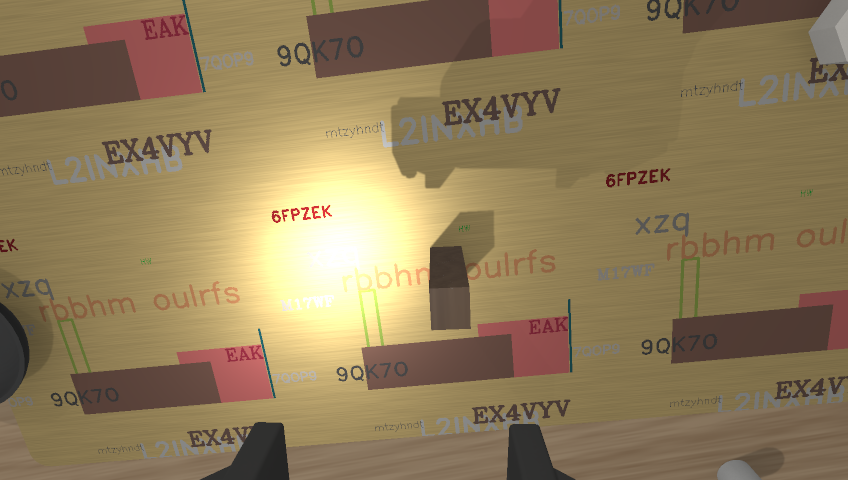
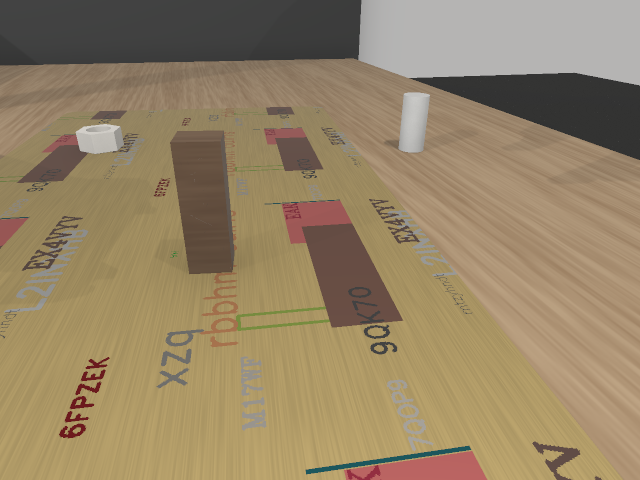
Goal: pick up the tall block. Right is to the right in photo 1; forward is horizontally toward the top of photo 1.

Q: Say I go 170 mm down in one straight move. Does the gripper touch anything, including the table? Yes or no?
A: Yes
